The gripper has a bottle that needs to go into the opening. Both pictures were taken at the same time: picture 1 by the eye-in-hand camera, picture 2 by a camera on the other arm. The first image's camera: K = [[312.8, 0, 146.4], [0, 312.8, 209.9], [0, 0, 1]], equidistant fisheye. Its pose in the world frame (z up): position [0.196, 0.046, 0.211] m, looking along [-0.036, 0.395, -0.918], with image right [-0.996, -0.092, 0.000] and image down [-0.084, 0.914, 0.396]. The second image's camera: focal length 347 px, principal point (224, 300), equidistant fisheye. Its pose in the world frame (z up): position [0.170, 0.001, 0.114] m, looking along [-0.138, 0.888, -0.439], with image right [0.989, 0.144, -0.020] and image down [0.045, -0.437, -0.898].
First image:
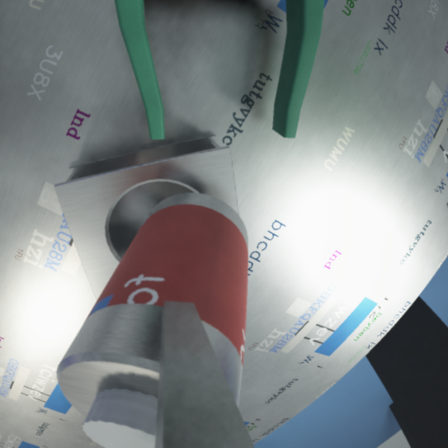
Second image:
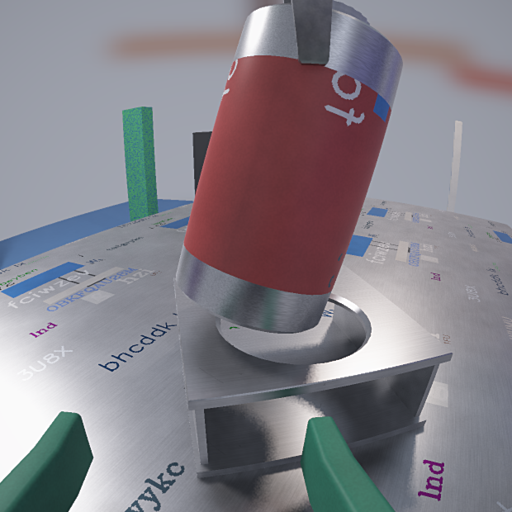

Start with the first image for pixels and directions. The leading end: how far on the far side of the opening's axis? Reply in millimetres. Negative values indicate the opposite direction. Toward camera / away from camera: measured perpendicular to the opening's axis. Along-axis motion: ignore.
5

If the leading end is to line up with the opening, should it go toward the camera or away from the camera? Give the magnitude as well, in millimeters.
Toward, 5 mm

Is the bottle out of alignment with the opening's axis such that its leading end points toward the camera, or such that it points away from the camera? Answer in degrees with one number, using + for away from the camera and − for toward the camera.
-1

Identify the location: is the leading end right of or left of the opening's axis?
Right

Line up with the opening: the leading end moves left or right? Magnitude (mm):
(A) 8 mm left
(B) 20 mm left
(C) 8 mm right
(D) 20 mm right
B

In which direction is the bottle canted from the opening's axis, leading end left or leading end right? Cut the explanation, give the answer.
Right

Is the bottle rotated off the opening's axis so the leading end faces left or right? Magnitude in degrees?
Right, 17 deg
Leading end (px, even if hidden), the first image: (195, 240)
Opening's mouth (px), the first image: (160, 232)
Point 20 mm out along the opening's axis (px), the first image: (161, 248)
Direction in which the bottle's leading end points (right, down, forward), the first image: [0.28, -0.44, 0.85]
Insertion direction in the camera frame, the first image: [0.00, -0.40, 0.92]
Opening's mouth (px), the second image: (294, 317)
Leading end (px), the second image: (248, 297)
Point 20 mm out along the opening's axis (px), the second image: (297, 274)
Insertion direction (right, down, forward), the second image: [0.02, 0.90, 0.44]
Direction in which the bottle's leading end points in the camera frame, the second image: [-0.26, 0.89, 0.37]
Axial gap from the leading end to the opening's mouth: 9 mm
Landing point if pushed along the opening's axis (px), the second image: (247, 316)
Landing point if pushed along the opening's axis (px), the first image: (193, 232)

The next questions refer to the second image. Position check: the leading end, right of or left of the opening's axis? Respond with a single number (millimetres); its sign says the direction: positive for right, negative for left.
-20

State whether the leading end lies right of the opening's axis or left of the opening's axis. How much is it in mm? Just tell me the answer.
Left, 20 mm
